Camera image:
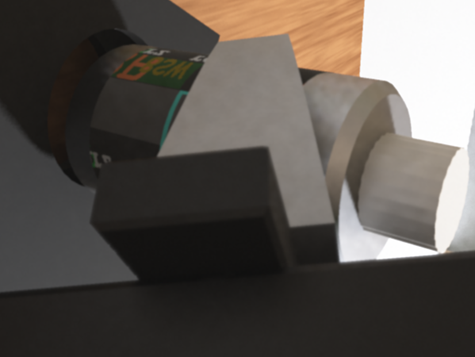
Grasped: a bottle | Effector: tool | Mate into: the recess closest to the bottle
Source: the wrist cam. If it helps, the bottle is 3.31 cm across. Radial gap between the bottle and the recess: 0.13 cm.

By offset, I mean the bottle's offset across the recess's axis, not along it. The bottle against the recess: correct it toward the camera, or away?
away
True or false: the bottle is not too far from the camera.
True
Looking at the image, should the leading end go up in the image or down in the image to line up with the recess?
up
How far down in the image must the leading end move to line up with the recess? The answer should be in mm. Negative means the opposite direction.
-1.8
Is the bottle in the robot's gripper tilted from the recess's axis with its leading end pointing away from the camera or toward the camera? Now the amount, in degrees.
6° away
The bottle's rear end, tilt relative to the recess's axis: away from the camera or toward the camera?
toward
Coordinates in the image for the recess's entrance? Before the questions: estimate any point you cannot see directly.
[112, 109]
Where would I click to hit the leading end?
[125, 121]
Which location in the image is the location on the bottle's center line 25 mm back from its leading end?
[216, 143]
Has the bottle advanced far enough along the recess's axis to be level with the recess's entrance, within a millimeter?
no
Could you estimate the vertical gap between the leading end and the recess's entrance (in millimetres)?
5.7
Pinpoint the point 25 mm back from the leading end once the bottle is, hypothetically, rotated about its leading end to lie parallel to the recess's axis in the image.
[224, 143]
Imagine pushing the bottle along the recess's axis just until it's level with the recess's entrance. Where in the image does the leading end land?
[104, 116]
